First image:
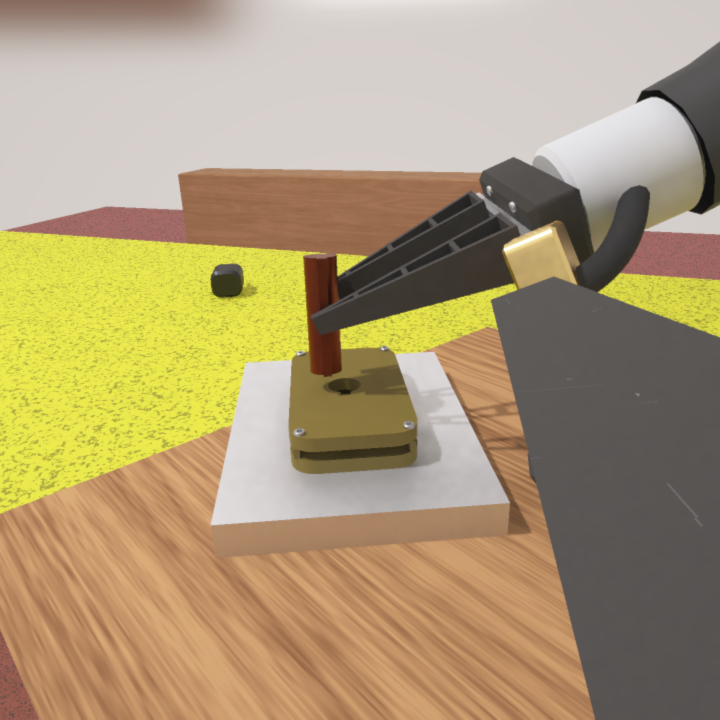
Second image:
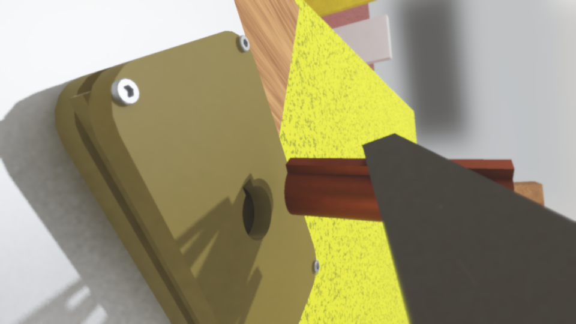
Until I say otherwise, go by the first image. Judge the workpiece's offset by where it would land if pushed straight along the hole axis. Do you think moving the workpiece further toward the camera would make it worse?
Yes
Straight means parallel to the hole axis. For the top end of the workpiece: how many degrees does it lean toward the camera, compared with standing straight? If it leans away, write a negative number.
-6°
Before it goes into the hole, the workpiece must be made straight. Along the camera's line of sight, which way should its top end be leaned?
Toward the camera
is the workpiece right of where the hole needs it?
no
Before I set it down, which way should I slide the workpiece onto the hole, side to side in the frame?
Right
